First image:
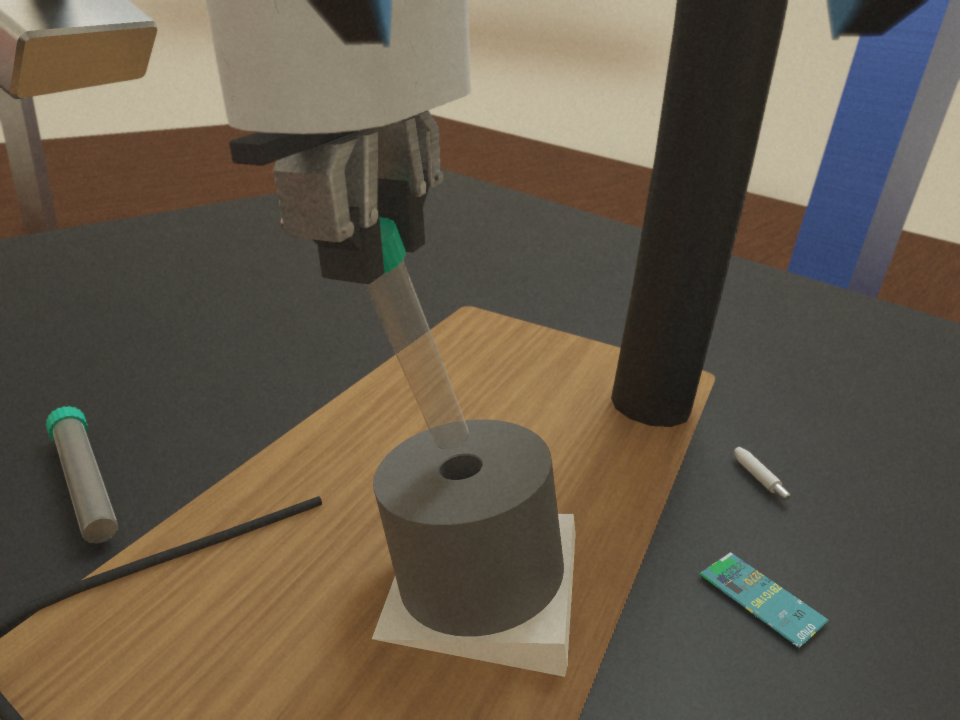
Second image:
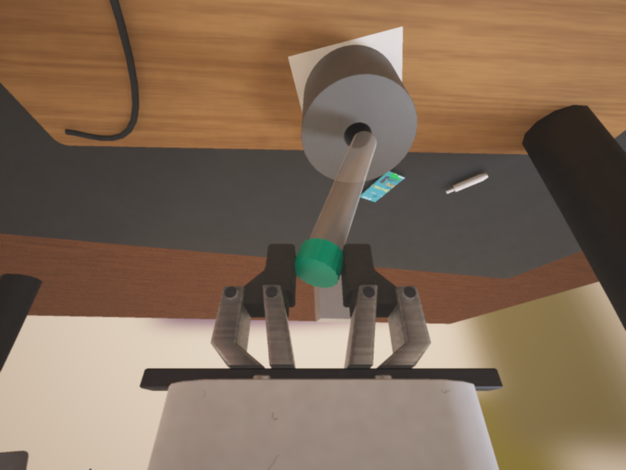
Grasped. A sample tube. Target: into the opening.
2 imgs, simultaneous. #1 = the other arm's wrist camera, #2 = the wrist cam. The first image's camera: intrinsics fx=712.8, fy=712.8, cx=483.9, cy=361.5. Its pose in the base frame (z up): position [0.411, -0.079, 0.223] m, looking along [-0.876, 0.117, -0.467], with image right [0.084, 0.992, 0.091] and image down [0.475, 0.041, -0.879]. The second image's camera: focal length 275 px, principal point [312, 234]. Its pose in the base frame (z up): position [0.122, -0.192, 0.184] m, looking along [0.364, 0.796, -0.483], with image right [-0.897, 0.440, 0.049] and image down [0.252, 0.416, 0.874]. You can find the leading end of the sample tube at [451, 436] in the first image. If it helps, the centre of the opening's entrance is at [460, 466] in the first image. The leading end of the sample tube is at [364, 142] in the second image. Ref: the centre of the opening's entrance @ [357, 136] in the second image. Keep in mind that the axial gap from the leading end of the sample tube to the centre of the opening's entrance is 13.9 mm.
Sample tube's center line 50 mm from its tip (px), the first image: [419, 357]
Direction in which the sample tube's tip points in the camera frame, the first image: [0.23, 0.71, 0.66]
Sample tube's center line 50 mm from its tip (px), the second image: [347, 186]
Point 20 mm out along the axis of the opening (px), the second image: [360, 151]
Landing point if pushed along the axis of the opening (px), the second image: [362, 131]
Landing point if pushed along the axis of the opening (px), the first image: [456, 462]

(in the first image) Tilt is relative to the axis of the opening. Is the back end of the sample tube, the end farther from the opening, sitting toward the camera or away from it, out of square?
Toward the camera

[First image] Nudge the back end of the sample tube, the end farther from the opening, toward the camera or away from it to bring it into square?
Away from it

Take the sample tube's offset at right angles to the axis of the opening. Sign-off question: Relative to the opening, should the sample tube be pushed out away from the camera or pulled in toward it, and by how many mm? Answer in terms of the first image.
In toward the camera, 4.0 mm

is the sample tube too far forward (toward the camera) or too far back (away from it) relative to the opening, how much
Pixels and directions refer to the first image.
too far back, 4.0 mm

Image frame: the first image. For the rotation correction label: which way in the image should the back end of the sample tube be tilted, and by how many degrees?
Right, 8°

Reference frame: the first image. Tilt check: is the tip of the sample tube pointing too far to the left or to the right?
right
